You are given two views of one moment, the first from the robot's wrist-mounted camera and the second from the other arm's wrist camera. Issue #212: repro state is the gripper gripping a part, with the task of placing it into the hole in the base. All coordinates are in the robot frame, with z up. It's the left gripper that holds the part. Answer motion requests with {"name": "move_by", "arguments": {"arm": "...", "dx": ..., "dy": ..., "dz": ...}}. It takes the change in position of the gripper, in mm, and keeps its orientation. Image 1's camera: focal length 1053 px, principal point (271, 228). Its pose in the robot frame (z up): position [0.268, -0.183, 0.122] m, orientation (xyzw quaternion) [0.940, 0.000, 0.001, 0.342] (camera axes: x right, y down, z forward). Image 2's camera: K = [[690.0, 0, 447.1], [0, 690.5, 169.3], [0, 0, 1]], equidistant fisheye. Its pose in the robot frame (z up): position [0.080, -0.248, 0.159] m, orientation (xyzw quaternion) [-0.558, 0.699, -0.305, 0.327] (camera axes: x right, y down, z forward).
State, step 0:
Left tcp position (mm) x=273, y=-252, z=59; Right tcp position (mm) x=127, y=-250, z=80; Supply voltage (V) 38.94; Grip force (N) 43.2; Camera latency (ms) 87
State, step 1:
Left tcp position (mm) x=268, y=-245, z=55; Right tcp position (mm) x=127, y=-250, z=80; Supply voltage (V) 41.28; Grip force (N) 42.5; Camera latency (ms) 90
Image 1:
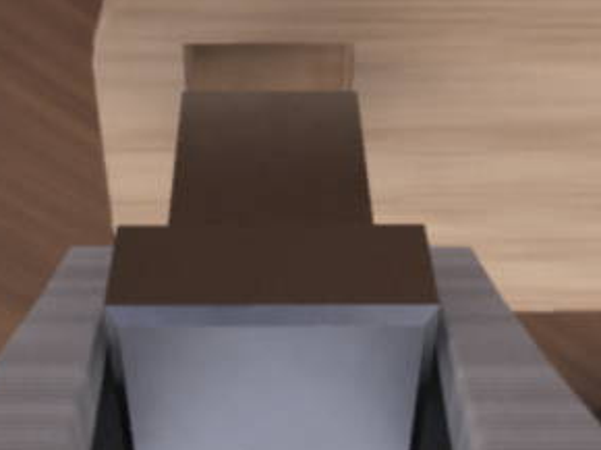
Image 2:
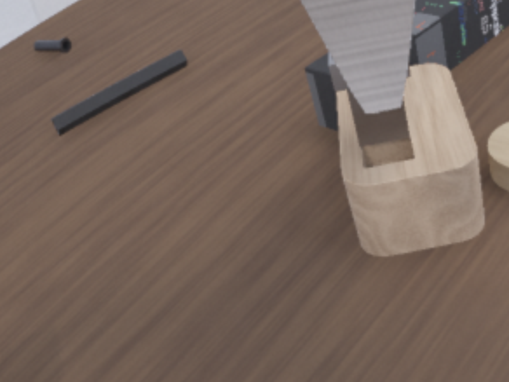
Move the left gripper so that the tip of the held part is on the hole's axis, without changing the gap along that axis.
{"name": "move_by", "arguments": {"arm": "left", "dx": 0, "dy": 0, "dz": 0}}
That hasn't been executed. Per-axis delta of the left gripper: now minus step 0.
x=-5, y=7, z=-4
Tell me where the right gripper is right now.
x=127, y=-250, z=80
